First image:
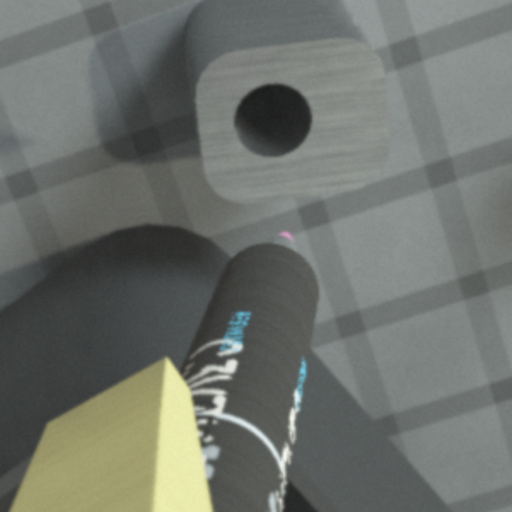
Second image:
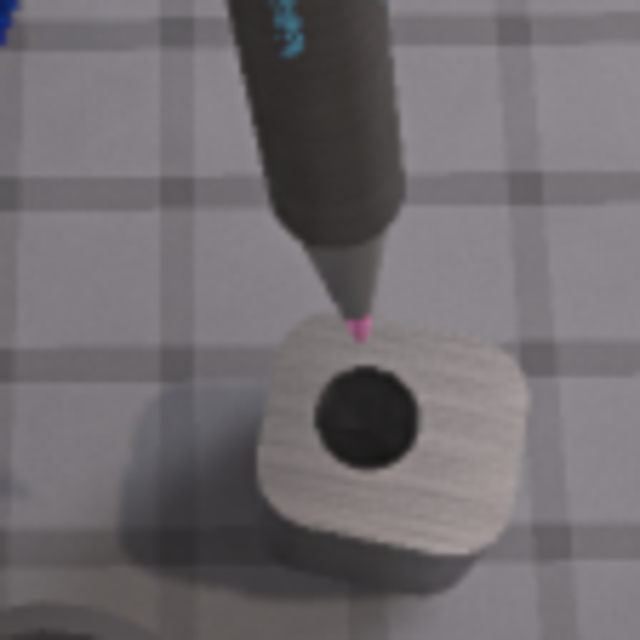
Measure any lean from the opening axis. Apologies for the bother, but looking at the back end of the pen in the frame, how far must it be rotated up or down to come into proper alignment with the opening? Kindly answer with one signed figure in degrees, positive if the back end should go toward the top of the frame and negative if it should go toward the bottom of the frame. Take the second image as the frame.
-13°
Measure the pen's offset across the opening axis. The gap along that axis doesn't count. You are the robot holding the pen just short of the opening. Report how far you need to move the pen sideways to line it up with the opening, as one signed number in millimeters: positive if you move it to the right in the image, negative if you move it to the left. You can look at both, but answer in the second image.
+3.1 mm
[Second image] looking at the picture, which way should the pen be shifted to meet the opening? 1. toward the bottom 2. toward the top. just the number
2
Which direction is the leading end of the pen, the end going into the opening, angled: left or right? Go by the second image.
right
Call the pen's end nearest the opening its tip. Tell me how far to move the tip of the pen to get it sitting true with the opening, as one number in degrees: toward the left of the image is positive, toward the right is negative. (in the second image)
7°
